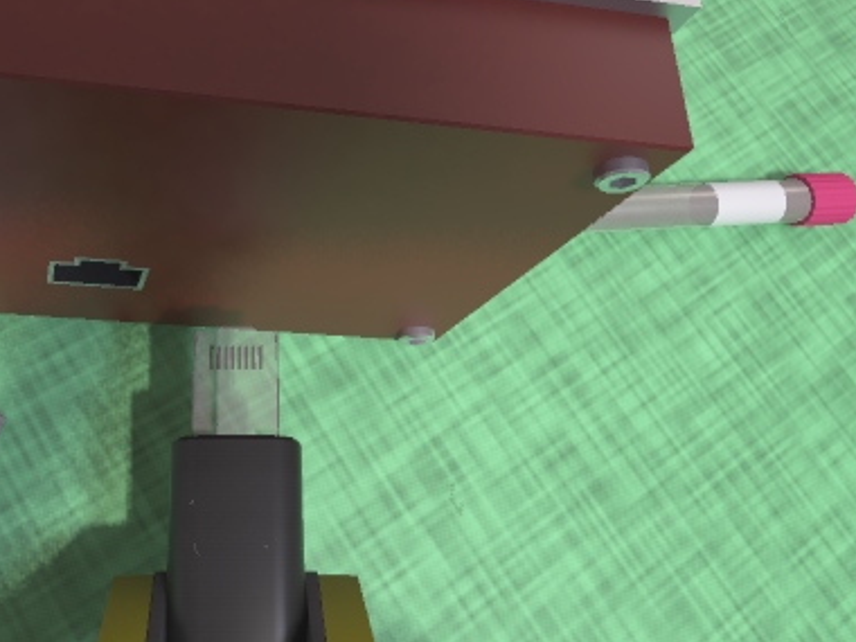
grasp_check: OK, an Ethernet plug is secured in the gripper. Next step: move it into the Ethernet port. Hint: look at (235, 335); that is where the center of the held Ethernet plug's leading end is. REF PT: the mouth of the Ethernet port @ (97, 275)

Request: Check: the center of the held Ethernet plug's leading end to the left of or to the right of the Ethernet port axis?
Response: Right
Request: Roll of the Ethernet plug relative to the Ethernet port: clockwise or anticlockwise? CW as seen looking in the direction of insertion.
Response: Anticlockwise
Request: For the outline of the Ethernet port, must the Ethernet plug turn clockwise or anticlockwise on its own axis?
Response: Clockwise
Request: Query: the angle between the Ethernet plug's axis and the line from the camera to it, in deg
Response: 74
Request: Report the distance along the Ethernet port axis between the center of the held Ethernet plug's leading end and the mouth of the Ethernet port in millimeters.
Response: 7.8 mm
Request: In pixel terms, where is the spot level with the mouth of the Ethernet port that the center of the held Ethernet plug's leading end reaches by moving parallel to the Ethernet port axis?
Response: (236, 283)
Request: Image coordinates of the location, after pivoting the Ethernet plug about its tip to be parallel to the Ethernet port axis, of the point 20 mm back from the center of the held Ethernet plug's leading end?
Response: (235, 480)
